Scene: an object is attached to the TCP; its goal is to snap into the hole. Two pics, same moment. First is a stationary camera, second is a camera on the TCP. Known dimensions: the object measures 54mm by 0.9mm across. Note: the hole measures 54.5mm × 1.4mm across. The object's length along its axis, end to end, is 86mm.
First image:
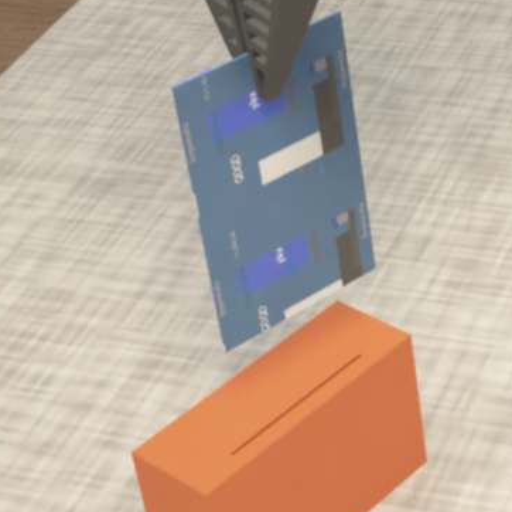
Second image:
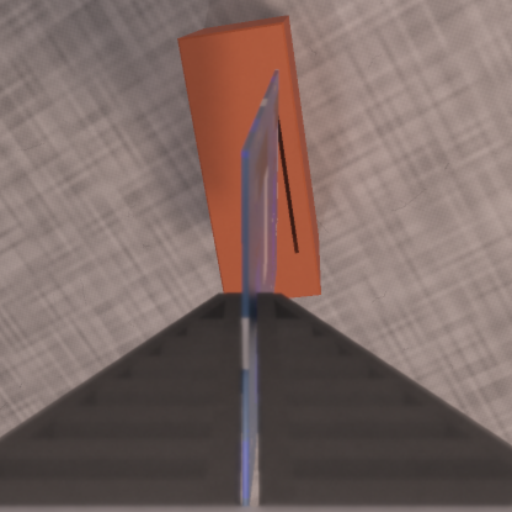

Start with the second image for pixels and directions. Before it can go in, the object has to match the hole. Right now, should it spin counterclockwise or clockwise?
counterclockwise
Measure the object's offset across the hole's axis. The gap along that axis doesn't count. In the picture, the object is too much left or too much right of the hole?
Too much left
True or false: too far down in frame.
False
